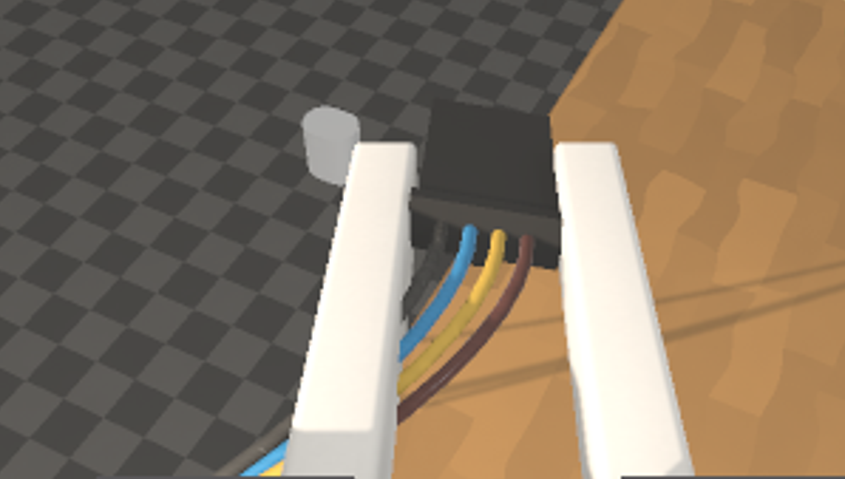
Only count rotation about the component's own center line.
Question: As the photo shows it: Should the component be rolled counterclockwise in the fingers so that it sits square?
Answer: Yes
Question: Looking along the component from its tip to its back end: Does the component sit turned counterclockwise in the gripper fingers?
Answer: Yes
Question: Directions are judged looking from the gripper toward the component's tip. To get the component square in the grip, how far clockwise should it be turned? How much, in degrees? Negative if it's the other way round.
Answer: -10
